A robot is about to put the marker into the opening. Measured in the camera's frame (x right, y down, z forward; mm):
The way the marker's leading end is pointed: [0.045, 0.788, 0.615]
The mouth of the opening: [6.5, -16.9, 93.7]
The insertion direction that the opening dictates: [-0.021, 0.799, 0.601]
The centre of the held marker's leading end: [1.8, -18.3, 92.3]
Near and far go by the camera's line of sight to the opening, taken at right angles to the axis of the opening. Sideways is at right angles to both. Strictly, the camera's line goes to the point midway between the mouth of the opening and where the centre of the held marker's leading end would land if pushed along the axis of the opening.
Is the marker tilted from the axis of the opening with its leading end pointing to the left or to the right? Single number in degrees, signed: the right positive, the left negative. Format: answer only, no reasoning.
3.7
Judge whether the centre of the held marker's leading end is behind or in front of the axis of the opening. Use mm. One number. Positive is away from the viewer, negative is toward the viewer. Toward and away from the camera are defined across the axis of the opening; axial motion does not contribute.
-0.5
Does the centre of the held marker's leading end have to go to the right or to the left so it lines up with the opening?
right
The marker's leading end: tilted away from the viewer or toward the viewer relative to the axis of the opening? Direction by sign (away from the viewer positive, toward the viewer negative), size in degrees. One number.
1.2
